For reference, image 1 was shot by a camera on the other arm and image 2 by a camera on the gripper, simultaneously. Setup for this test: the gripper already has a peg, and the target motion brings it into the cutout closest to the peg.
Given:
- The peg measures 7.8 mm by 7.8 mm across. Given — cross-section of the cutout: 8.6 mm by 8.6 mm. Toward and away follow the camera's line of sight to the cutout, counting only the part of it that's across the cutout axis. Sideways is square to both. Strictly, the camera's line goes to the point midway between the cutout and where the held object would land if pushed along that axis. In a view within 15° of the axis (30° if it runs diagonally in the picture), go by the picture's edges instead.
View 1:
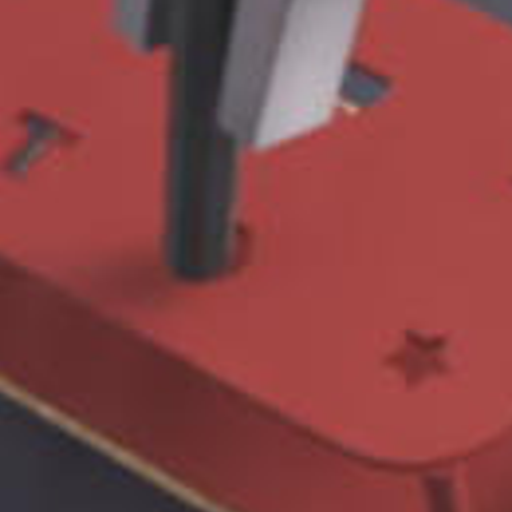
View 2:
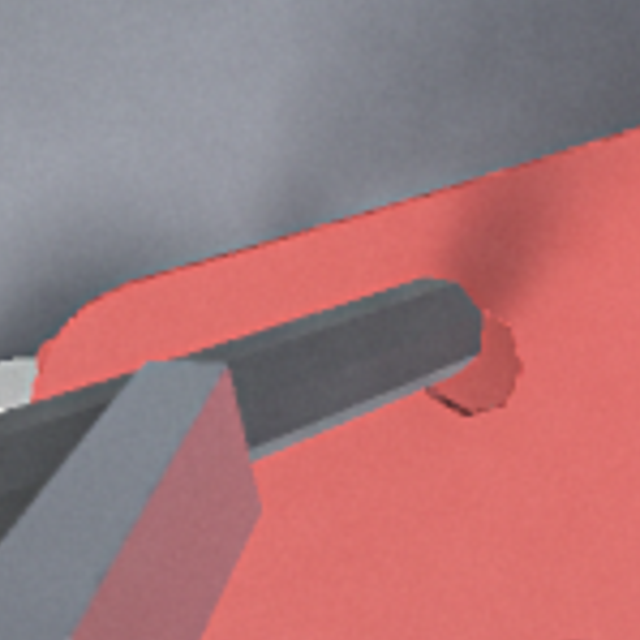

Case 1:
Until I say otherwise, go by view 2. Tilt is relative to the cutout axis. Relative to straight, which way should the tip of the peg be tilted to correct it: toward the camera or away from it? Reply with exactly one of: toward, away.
away
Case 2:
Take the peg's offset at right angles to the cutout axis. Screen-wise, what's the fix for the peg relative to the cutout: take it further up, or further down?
Take it further down on the screen.
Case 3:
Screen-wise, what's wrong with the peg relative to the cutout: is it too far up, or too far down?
It's too far up on the screen.
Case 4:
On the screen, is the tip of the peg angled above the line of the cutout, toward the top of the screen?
Yes
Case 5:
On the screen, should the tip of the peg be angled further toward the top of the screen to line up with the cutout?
No
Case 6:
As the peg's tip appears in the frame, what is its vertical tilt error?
Tip tilted up
